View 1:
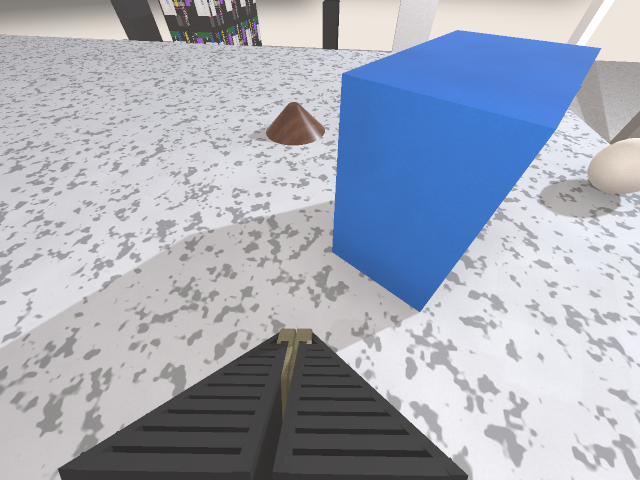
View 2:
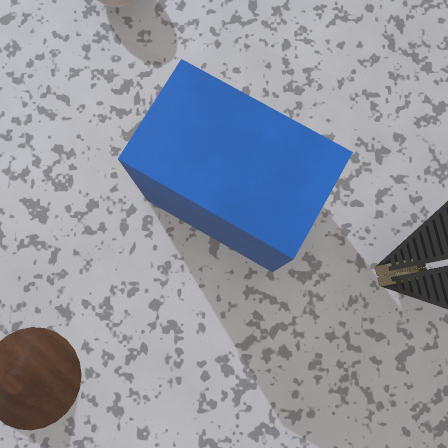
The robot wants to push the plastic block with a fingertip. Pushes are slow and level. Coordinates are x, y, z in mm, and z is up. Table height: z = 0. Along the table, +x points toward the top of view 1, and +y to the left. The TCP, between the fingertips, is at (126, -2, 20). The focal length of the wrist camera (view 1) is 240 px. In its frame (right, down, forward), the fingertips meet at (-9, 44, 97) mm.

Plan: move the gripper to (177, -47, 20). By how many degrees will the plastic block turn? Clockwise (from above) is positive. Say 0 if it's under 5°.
0

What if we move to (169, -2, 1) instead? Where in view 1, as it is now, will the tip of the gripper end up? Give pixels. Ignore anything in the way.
(303, 280)

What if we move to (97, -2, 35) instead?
(286, 441)

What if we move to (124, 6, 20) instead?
(275, 355)

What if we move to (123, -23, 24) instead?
(350, 355)

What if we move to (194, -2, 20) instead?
(304, 227)
